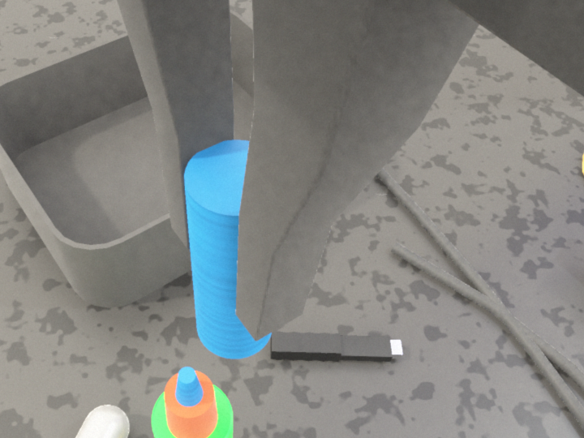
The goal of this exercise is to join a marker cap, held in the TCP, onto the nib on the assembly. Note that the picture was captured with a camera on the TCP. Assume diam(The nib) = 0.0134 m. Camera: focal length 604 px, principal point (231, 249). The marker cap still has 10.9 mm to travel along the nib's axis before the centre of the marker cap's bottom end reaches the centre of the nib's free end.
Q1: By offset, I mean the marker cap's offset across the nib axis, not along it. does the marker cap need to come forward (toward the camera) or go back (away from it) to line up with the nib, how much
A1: forward, 6.2 mm
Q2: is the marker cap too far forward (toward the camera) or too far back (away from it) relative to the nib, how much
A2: too far back, 6.2 mm
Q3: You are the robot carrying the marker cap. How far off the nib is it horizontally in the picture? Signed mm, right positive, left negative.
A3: +11.0 mm
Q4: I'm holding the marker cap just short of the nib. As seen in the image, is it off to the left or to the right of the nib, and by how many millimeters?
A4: To the right, 11.0 mm
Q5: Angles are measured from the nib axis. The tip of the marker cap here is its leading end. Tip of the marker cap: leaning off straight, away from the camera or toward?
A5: Toward
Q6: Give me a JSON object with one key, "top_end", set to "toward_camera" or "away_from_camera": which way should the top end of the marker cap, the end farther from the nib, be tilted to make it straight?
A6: {"top_end": "toward_camera"}
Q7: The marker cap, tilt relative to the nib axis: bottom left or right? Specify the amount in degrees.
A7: 0°
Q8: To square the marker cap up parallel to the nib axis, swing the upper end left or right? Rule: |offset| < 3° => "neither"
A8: neither
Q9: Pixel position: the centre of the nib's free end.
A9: (186, 375)
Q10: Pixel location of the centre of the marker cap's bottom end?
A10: (234, 325)
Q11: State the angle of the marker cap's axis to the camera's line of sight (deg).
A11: 30°
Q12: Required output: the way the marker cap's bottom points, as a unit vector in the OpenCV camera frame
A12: [0.00, 0.61, 0.80]
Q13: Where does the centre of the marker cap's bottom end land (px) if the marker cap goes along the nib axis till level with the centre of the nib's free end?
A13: (234, 347)
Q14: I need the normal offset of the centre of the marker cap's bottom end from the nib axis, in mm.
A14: 12.6 mm
